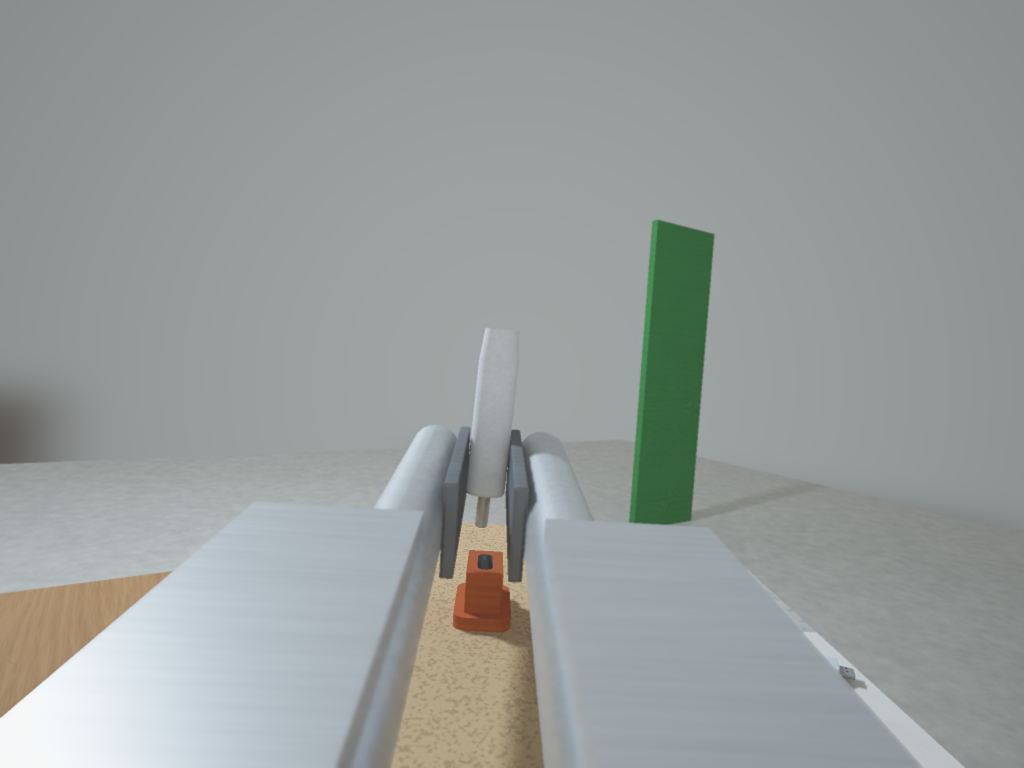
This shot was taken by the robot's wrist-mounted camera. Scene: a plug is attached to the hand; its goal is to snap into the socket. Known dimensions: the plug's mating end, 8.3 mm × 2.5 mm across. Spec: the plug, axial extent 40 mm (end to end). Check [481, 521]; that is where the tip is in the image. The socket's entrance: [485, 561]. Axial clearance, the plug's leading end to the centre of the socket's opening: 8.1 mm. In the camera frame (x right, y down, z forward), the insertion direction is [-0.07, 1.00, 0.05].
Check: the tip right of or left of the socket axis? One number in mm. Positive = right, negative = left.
-1.3

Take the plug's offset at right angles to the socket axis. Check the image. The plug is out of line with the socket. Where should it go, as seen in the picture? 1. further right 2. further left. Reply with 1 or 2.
1

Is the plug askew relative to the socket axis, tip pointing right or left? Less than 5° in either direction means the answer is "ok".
ok

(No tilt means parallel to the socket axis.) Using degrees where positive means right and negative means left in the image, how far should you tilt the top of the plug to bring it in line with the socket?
-2°
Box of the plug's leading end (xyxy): [474, 515, 487, 528]
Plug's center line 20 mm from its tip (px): [491, 425]
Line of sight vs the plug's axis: 72°
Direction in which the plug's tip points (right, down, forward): [-0.11, 0.99, 0.07]
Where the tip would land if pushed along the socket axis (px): [478, 560]
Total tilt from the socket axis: 3°
